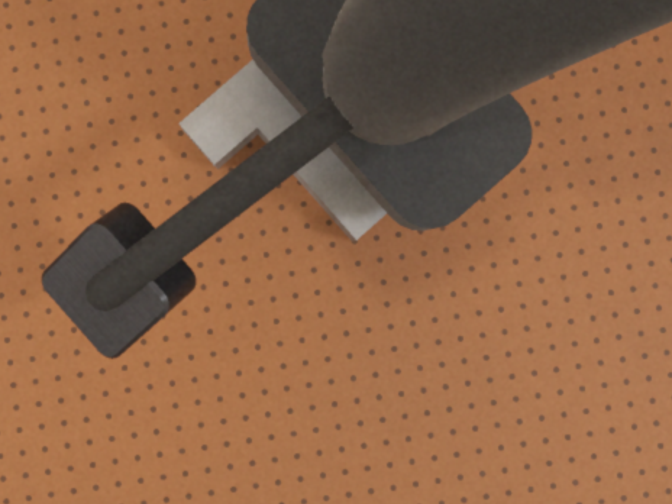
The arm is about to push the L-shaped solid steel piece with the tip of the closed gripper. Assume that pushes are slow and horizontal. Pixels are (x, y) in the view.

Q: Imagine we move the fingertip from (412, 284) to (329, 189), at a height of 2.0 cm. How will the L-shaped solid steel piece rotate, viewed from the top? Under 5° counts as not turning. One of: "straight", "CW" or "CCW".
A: straight
